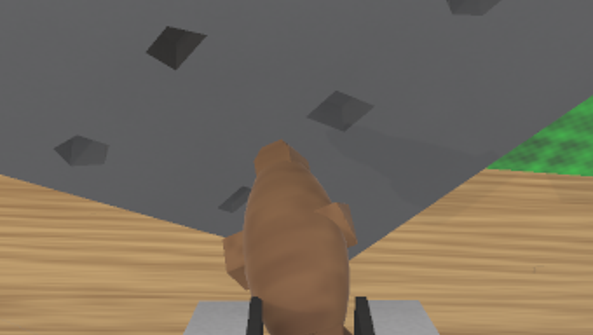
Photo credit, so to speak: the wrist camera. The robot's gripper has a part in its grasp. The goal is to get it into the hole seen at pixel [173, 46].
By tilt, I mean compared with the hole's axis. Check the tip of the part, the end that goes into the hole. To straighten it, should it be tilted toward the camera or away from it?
Toward the camera
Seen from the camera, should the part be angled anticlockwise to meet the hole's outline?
Yes
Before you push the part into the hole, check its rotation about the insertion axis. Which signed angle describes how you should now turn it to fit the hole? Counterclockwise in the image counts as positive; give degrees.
+30°
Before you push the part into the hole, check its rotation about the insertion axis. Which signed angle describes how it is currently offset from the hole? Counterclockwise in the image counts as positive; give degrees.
-30°
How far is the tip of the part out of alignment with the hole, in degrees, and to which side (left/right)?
4 degrees, left
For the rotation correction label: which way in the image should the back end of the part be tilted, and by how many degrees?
Left, 4°
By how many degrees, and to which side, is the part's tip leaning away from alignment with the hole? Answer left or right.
4 degrees, left
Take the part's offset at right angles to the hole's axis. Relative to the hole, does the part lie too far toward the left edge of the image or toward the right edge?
It lies too far toward the right edge.
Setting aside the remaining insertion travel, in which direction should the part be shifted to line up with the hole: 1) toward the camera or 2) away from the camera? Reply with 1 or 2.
1
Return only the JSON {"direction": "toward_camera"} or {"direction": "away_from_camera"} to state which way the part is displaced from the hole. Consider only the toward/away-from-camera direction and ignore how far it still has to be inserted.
{"direction": "away_from_camera"}
